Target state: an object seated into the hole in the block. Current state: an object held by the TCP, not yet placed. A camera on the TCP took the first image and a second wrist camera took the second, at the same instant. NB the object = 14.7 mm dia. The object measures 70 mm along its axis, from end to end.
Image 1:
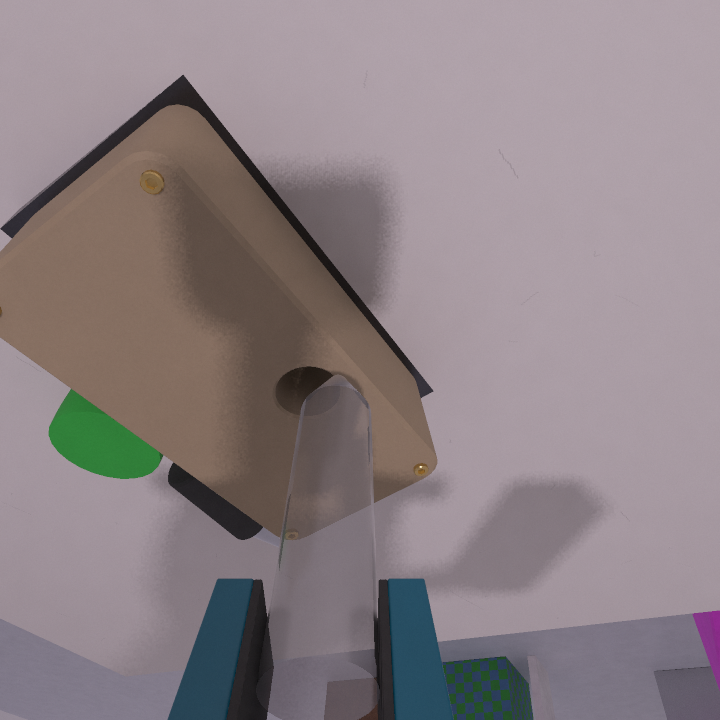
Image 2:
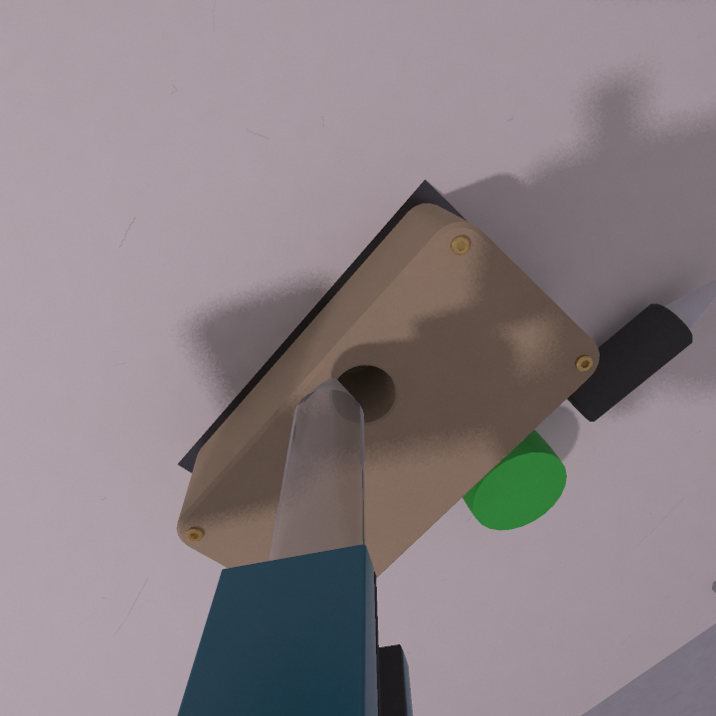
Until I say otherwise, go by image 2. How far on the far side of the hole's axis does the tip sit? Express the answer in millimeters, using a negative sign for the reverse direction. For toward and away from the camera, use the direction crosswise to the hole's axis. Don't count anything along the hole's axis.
-7

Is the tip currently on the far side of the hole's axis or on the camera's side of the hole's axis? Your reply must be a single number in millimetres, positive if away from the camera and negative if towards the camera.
-7

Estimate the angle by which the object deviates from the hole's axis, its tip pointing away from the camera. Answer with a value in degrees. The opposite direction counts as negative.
-6.2

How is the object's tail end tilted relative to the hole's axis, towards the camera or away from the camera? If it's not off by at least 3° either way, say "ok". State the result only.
away
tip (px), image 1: [338, 381]
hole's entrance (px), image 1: [308, 393]
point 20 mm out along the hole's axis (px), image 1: [310, 456]
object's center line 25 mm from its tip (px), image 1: [333, 452]
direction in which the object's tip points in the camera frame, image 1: [0.00, -0.50, 0.87]
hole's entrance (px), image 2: [364, 395]
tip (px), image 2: [331, 384]
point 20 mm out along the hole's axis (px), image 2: [375, 438]
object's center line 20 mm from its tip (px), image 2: [327, 438]
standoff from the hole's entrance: 4 mm
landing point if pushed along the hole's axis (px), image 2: [330, 377]
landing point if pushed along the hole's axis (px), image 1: [337, 371]

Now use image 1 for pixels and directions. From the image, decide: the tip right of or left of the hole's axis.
right
